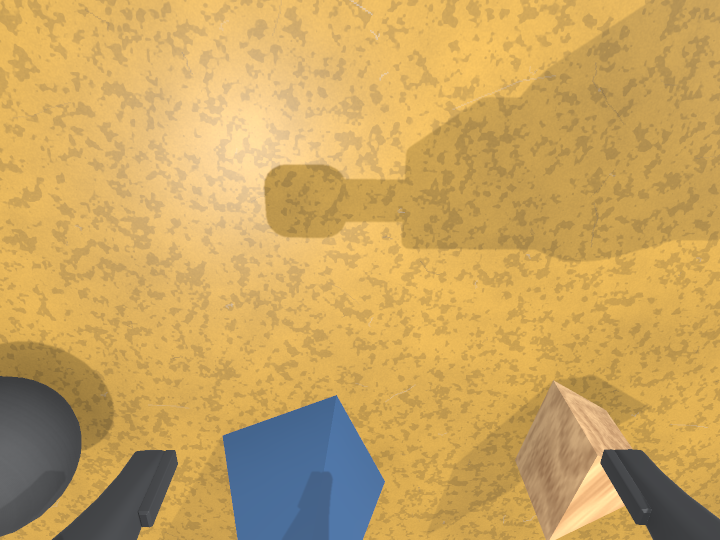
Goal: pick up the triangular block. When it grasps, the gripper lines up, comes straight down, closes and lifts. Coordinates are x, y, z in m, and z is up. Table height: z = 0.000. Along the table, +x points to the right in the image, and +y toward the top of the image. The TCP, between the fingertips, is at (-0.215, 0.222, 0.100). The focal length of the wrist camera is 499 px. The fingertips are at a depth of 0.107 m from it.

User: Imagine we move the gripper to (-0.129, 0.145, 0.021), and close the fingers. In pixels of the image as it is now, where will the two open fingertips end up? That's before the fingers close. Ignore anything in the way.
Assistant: (468, 447) and (680, 447)

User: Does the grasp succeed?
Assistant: Yes.

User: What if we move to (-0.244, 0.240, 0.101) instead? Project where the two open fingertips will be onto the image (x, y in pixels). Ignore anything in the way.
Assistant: (11, 389) and (475, 389)

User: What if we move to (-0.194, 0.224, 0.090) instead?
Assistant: (279, 415) and (670, 415)

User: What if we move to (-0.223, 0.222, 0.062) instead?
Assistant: (190, 354) and (511, 354)

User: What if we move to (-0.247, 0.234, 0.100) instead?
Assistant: (8, 413) and (457, 413)

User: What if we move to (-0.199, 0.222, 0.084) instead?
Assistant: (262, 404) and (633, 404)

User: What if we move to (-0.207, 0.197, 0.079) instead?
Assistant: (244, 466) and (575, 465)

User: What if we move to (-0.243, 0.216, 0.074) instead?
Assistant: (105, 399) and (447, 399)
